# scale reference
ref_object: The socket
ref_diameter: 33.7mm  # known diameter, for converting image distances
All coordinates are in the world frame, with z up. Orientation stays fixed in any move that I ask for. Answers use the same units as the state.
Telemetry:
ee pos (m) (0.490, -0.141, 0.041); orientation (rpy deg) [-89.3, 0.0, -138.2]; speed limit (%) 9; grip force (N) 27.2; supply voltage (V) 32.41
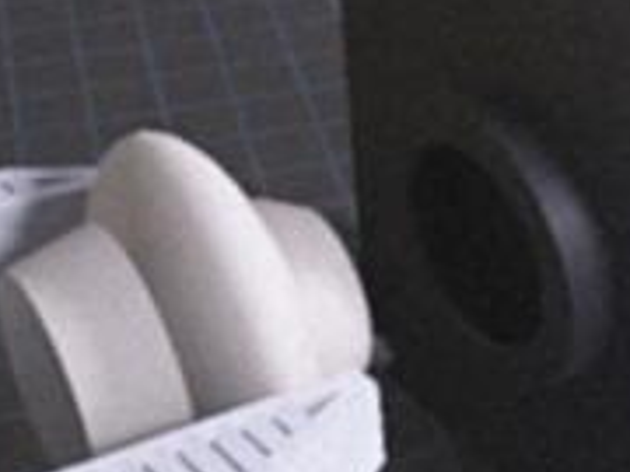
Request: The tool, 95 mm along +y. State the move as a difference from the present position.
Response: (0.000, 0.095, 0.000)
